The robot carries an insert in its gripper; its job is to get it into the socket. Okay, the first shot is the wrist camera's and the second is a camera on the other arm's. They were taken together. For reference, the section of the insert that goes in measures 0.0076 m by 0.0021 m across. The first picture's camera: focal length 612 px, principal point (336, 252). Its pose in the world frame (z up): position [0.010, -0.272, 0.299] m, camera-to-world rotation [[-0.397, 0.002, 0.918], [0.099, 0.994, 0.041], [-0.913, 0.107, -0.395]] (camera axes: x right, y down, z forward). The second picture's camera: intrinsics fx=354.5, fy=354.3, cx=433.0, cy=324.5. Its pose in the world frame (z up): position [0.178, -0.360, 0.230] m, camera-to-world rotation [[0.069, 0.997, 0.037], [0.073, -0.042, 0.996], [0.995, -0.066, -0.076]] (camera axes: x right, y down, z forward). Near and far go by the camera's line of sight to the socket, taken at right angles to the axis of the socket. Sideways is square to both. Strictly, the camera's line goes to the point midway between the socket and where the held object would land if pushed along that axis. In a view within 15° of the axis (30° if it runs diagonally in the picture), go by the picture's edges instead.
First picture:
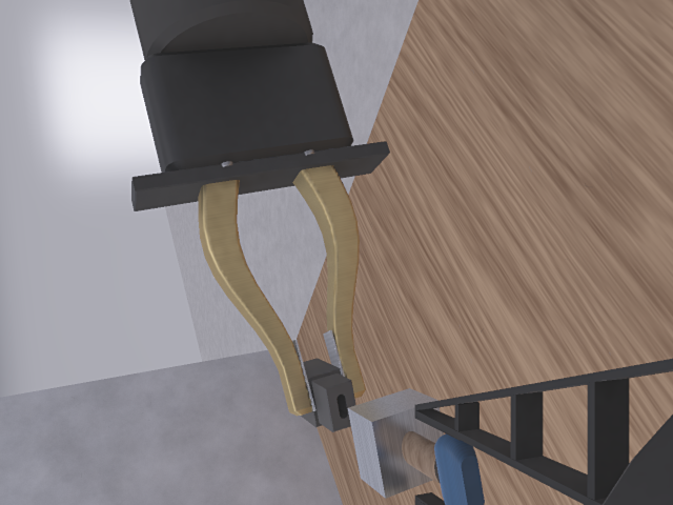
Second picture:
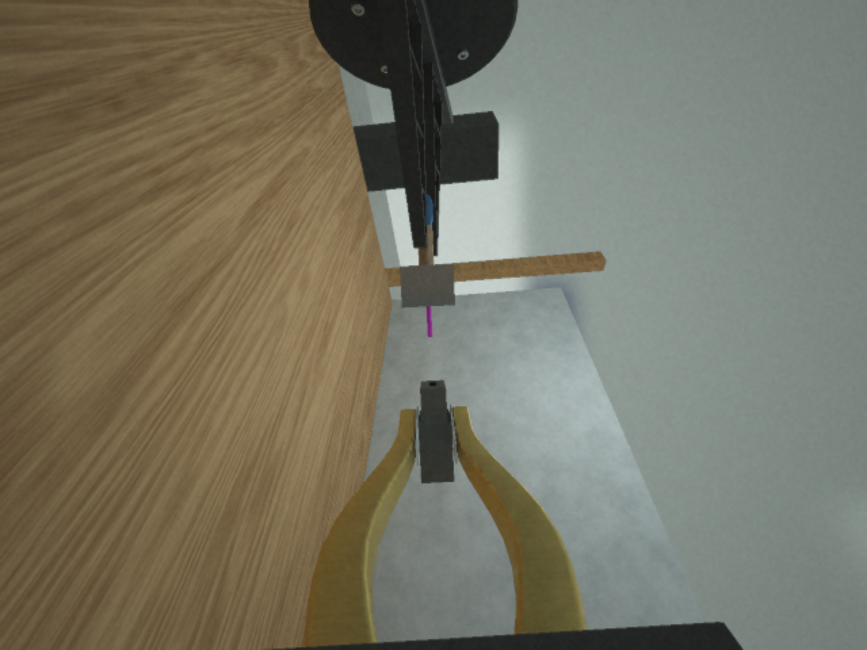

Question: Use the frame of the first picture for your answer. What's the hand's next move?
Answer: It's lined up and straight, so guide it straight in.
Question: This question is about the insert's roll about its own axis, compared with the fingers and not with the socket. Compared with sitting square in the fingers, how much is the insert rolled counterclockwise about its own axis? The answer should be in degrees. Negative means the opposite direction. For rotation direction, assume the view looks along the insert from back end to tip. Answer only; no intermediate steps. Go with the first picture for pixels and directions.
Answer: 11
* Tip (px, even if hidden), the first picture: (367, 421)
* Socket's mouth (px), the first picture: (342, 406)
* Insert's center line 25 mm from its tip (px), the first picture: (404, 443)
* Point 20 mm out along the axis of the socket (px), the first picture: (366, 420)
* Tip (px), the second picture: (430, 336)
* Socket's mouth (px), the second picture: (432, 384)
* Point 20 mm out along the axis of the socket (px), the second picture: (430, 337)
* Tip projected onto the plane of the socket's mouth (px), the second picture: (432, 383)
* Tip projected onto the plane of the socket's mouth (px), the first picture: (342, 407)
